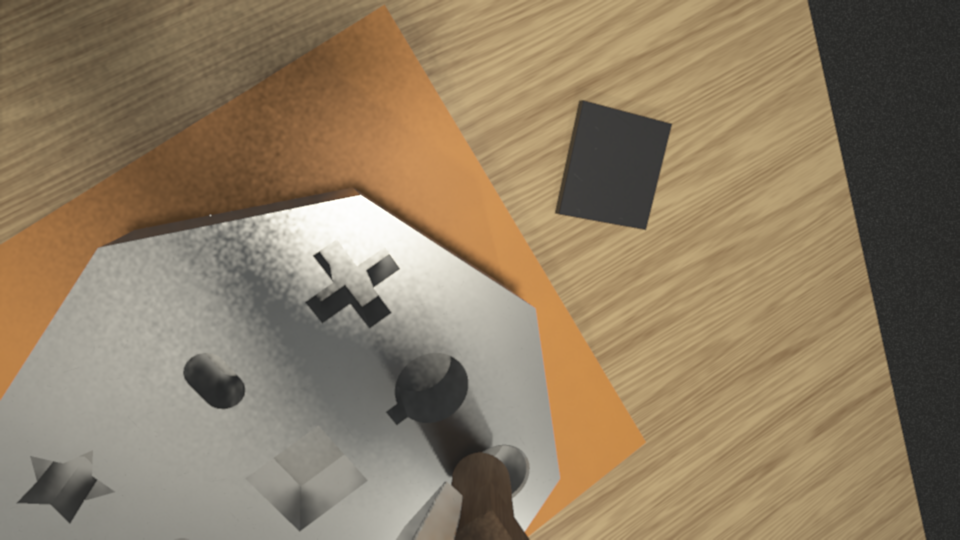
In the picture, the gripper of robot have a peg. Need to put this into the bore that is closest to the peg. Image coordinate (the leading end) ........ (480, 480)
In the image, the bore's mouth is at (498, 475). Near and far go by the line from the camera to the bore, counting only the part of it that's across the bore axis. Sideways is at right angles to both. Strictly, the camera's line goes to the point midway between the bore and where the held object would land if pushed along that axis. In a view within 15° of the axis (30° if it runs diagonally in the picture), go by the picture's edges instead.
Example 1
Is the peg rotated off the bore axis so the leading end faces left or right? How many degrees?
Right, 9°
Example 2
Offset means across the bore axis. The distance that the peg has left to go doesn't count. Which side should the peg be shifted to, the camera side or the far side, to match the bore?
The far side, 8.1 mm.
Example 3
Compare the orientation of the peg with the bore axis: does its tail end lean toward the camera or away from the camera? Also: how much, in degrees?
Toward, 21°
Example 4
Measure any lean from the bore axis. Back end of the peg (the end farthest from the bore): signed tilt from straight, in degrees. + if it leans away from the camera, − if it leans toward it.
-21°
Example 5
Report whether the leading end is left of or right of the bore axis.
Left
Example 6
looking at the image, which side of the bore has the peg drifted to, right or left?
left
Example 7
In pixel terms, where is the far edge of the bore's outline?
(510, 497)
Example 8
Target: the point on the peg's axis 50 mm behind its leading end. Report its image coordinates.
(479, 524)
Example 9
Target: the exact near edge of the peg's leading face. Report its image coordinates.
(470, 457)
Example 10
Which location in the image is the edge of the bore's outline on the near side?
(486, 452)
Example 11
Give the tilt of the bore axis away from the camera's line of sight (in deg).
39°
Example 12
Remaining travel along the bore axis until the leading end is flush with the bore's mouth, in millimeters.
6.6 mm
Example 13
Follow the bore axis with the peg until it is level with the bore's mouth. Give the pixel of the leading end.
(477, 473)
